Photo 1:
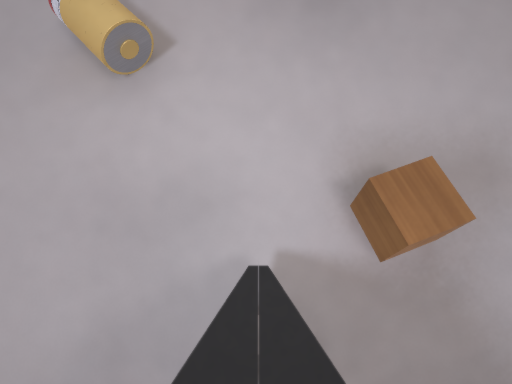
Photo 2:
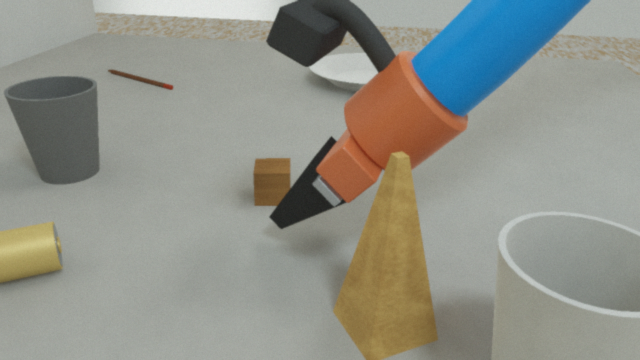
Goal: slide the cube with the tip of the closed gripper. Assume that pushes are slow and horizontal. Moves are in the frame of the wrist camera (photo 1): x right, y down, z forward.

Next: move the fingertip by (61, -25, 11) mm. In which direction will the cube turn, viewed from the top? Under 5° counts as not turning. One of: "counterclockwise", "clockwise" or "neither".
neither

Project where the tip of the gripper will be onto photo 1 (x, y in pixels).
(399, 213)

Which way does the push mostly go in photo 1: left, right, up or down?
right
